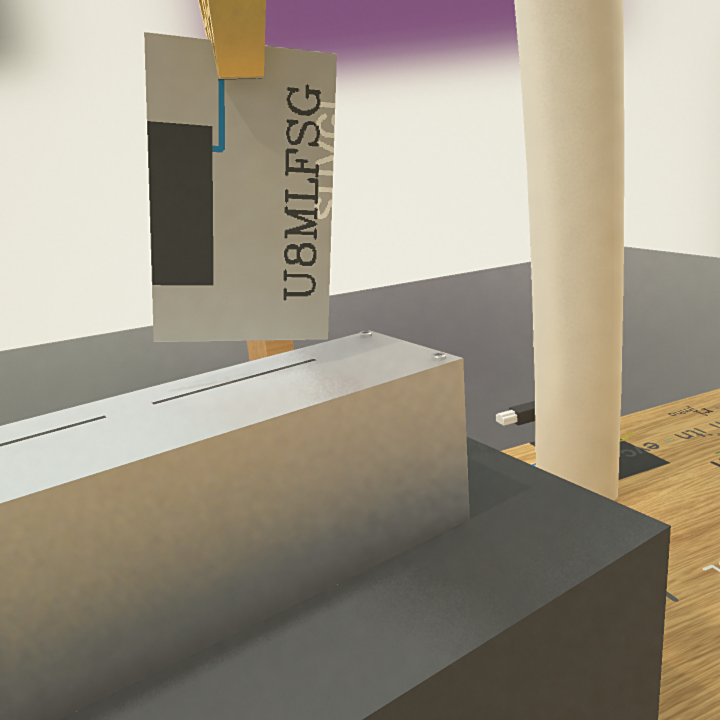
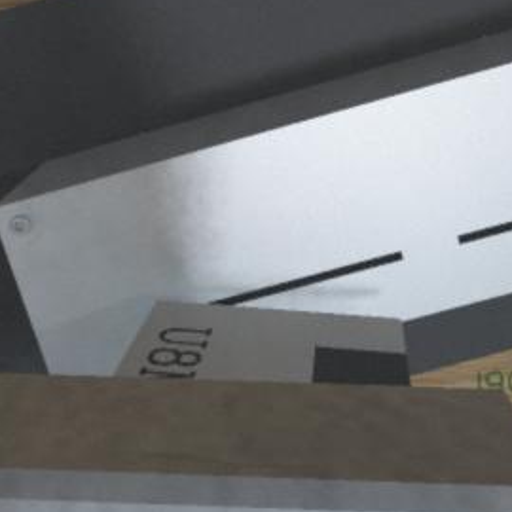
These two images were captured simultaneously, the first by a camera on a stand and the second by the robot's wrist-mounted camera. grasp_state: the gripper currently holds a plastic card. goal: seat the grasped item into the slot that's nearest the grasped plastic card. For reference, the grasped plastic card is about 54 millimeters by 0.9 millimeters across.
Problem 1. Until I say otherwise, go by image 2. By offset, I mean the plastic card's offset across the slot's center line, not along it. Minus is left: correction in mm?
4 mm
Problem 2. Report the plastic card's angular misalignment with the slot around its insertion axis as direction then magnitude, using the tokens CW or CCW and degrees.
CW 17.1
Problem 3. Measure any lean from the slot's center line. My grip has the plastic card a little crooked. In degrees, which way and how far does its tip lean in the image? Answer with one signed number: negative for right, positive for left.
-8.7°
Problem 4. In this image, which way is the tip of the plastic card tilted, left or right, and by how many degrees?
Right, 8.7 degrees
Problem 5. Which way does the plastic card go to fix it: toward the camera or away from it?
Toward the camera, 1 mm.
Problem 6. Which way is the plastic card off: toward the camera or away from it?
Away from the camera, 1 mm.
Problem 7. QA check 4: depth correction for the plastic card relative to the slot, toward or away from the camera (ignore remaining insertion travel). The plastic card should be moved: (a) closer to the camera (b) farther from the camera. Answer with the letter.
a
